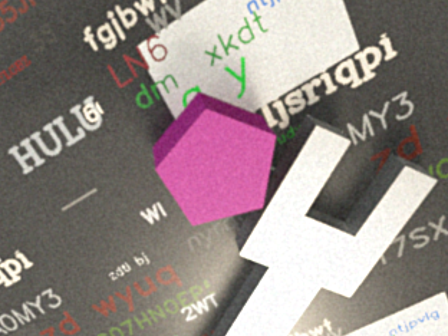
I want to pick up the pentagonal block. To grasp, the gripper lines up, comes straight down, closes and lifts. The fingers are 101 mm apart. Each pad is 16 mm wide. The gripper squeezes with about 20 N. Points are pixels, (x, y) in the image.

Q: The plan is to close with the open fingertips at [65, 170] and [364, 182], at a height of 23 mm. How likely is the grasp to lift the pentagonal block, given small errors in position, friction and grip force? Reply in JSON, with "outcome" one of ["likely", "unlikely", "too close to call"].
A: {"outcome": "too close to call"}
